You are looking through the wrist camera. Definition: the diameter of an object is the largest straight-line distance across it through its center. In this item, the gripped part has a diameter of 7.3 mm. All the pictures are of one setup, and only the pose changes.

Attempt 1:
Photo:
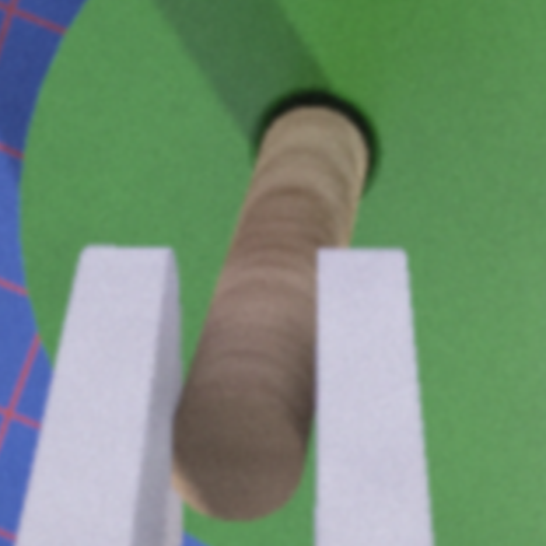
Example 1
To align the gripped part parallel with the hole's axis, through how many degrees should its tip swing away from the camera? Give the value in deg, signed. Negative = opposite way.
0
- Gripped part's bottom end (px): (313, 158)

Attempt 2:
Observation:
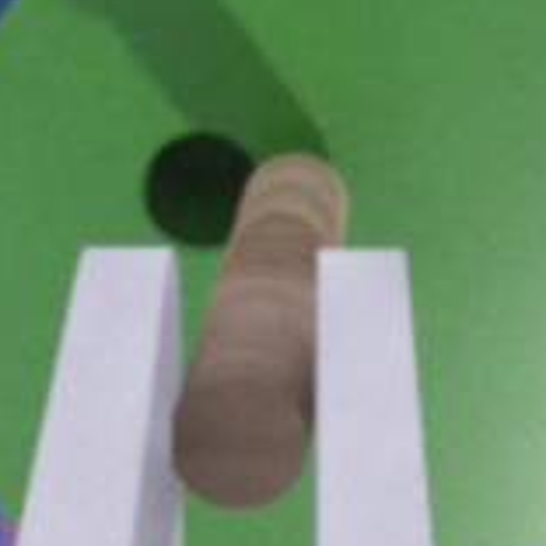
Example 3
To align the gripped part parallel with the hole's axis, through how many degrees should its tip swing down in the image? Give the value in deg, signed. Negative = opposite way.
0
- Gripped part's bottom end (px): (296, 204)

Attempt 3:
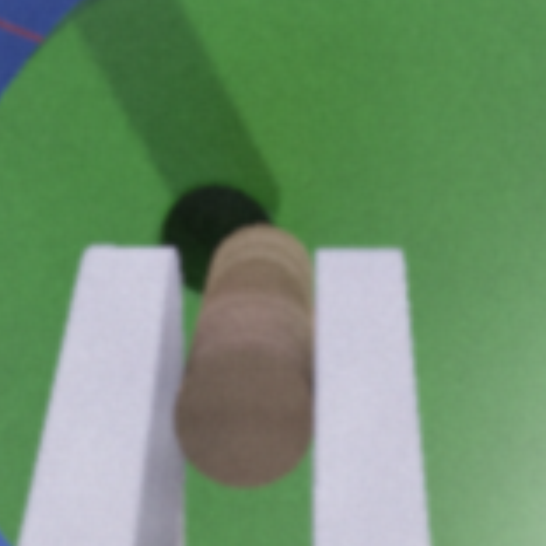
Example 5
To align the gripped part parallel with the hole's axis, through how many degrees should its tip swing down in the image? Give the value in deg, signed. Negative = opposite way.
-6
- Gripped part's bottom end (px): (262, 277)

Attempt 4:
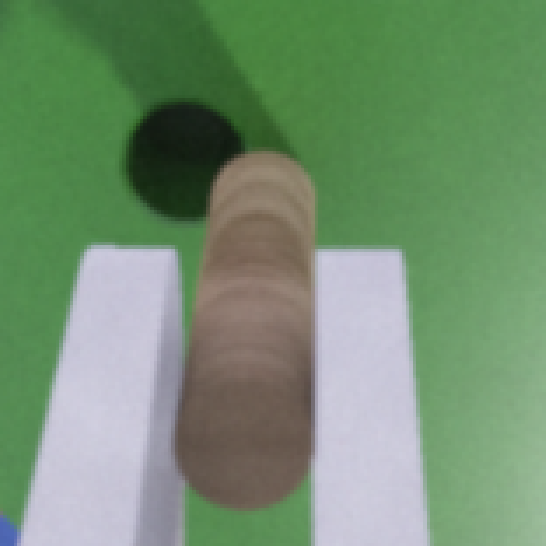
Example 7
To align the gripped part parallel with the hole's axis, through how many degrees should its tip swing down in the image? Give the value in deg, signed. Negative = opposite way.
0
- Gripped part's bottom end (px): (263, 201)

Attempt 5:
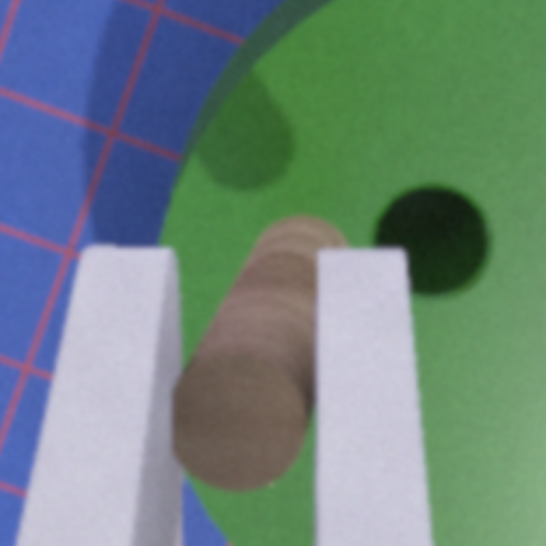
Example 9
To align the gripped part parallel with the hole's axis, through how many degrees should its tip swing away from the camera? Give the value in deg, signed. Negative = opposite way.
-7
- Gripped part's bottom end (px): (302, 266)

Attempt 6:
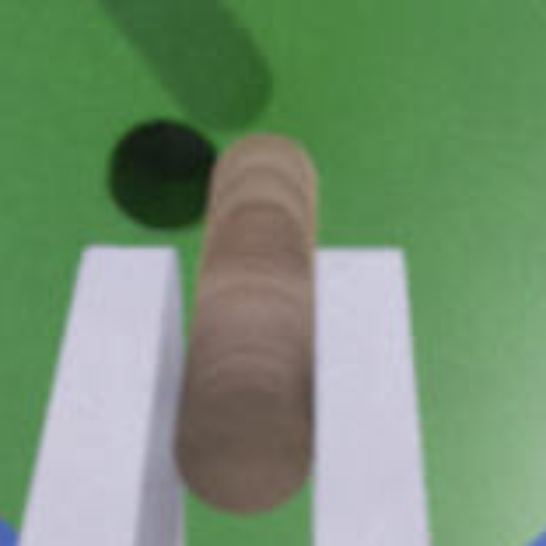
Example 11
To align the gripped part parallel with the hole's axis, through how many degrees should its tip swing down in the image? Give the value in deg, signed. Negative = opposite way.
+3
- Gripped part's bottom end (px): (265, 184)

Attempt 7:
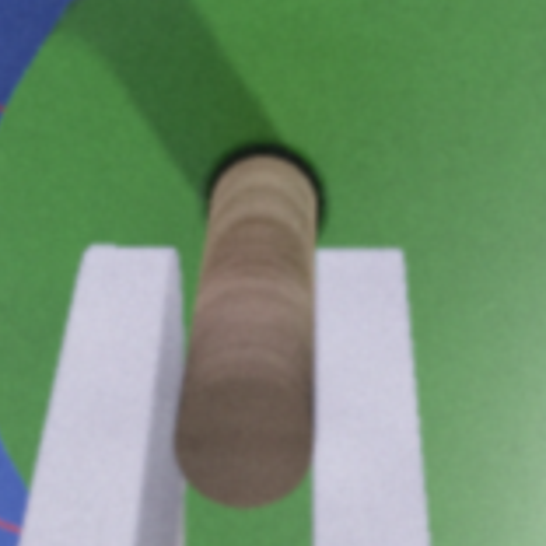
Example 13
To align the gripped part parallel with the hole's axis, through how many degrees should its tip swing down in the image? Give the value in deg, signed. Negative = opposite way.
0
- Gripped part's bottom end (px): (263, 208)
